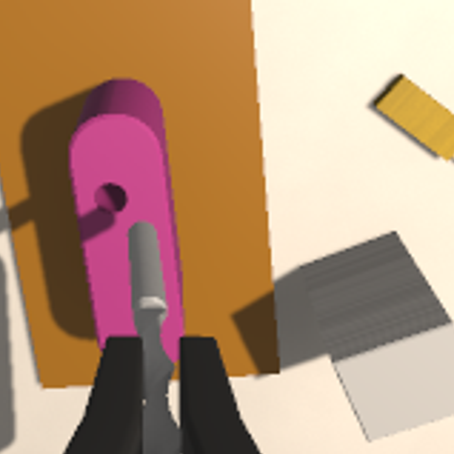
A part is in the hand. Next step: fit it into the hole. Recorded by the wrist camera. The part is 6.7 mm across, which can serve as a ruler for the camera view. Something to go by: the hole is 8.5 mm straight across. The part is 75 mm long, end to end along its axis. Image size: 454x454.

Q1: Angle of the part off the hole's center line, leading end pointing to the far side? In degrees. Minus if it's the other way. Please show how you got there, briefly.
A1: If it were straight, the part would be seen about 27° from end-on
It's seen about 27° from end-on
Its back end leans 27 - 27 = 0°
Answer: 0
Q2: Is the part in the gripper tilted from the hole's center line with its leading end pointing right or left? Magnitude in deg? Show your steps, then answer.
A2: Leading end at (142, 233)
50 mm back along its center line: (155, 366)
If it were straight, that would be at (132, 366)
The difference has a component of 23.2 px right
At about 5.92 px/mm, that's 23.2 / 5.92 = 3.9 mm
Its back end leans asin(3.9 / 50) = 4° that way, so its leading end points left
Answer: Left, 4 degrees
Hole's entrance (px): (110, 198)
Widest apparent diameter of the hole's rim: 33 px
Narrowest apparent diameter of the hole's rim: 30 px
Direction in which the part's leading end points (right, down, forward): [0.00, -0.31, 0.95]
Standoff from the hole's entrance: 19.2 mm
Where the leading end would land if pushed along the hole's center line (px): (144, 199)
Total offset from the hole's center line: 8.8 mm
